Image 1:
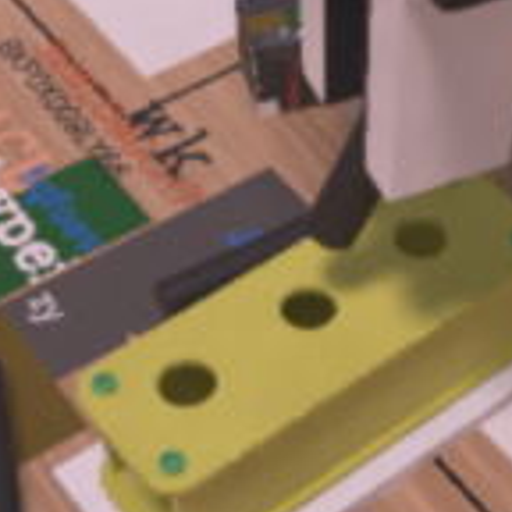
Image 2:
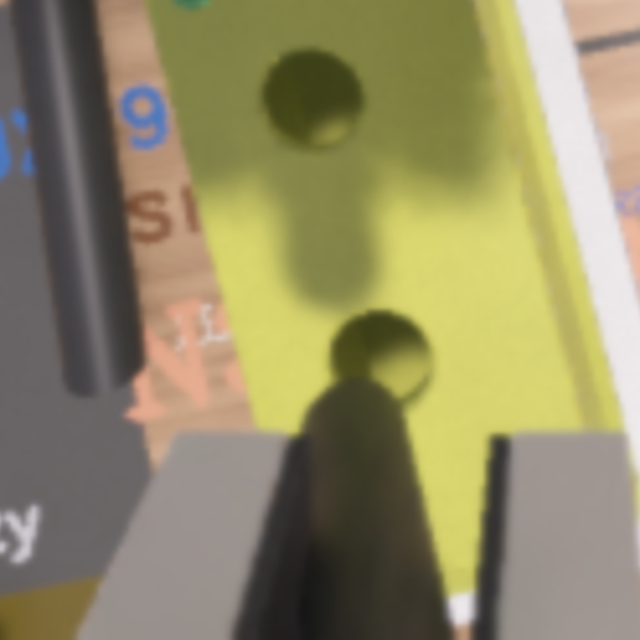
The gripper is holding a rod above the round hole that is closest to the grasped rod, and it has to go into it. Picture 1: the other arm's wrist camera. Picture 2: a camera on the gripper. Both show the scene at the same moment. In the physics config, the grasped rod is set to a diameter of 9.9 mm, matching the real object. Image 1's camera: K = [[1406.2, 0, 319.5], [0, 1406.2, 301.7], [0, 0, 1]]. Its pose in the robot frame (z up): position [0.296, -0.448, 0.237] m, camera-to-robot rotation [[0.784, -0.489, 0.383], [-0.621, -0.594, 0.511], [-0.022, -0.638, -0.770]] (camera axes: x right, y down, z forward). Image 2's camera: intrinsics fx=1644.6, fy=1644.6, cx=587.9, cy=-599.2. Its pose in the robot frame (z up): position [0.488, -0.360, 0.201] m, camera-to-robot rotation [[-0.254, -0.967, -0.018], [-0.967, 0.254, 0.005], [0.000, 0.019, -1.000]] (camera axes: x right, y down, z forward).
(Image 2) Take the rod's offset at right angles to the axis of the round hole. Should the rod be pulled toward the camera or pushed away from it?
pushed
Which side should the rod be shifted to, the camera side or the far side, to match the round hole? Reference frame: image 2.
The far side, 4.7 mm.
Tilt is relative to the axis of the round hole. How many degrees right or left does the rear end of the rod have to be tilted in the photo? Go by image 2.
6° left.
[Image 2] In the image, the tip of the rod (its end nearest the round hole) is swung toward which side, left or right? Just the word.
left
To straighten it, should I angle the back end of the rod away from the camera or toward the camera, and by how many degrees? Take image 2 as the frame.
Away from the camera, 20 degrees
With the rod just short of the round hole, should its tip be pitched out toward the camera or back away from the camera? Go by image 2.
Out toward the camera
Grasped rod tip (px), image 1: (331, 229)
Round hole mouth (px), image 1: (308, 305)
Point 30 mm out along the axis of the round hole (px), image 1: (303, 193)
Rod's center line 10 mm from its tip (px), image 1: (350, 193)
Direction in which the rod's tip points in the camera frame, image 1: [-0.33, 0.58, 0.75]
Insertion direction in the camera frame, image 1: [0.02, 0.64, 0.77]
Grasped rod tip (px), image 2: (353, 438)
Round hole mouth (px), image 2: (378, 364)
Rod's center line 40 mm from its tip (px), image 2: (374, 615)
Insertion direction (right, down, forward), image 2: [0.00, -0.02, 1.00]
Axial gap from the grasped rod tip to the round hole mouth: 19.0 mm
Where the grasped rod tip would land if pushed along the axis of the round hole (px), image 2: (379, 317)
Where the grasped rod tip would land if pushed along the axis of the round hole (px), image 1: (332, 297)
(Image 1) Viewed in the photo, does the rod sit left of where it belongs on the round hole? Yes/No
No
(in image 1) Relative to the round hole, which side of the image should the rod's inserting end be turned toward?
Right
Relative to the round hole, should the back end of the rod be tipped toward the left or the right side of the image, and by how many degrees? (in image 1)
Toward the left side, 21 degrees
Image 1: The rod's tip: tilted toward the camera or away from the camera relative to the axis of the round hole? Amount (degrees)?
Away, 3°
